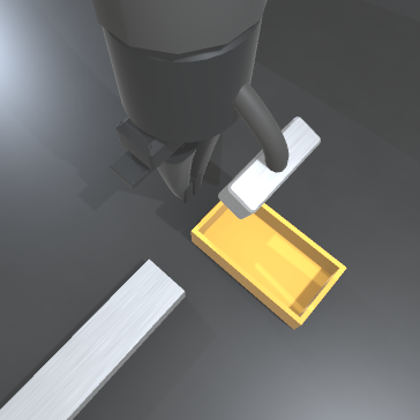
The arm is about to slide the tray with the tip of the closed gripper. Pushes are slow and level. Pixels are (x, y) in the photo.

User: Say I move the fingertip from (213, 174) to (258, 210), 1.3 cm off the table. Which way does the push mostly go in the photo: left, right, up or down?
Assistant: right

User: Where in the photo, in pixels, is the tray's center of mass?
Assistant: (264, 255)

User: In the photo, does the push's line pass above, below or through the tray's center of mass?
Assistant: Above it

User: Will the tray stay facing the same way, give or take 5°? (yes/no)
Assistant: no
